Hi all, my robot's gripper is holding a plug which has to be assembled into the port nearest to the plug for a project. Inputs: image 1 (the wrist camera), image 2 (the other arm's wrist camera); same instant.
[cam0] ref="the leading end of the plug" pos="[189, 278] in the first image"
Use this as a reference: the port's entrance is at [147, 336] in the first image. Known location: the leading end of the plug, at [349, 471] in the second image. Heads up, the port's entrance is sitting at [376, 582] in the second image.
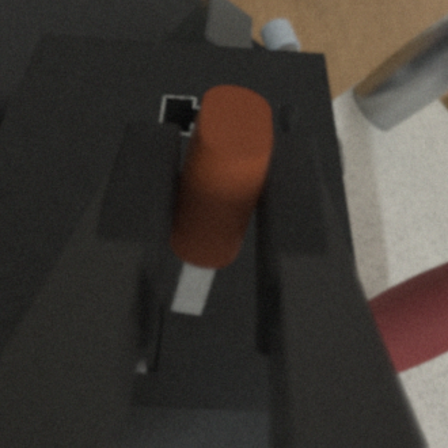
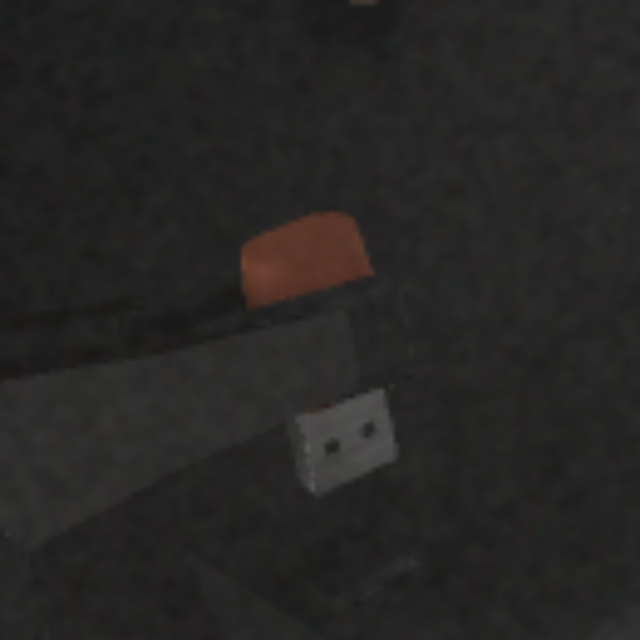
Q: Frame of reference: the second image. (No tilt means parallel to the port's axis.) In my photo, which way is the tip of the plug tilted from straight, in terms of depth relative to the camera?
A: Away from the camera
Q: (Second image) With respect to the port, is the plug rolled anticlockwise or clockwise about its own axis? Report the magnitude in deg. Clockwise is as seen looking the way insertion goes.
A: clockwise, 1°
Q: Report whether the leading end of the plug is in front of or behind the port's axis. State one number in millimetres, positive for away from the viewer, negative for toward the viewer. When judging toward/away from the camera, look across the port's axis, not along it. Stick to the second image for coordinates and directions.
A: -6
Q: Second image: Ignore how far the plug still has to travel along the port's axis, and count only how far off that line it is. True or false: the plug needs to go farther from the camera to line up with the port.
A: True
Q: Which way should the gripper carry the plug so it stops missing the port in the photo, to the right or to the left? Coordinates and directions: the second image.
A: It should carry it to the left.
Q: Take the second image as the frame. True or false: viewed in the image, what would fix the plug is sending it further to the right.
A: False
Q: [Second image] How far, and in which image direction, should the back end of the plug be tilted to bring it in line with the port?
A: 8° to the left
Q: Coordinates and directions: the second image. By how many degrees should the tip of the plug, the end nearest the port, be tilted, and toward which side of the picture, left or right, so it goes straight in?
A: 8° to the right
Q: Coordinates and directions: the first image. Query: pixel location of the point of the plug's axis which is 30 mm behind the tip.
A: [234, 129]
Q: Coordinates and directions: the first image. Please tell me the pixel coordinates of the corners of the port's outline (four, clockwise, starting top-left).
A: [139, 302], [165, 304], [157, 373], [128, 371]
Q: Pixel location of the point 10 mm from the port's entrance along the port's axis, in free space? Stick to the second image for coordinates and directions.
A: [350, 517]
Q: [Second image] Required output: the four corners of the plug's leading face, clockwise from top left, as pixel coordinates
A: [299, 484], [381, 446], [399, 458], [317, 497]
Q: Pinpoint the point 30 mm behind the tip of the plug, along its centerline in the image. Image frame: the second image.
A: [300, 250]
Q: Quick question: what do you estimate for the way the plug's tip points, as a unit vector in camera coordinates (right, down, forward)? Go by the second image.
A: [0.18, 0.80, 0.57]
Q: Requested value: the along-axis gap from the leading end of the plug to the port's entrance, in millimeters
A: 19 mm
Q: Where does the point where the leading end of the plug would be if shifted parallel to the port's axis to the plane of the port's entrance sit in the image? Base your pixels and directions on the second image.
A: [398, 597]
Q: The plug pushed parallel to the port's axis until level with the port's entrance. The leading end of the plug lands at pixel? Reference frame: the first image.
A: [186, 340]
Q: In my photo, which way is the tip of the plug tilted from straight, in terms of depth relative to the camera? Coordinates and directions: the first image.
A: Toward the camera
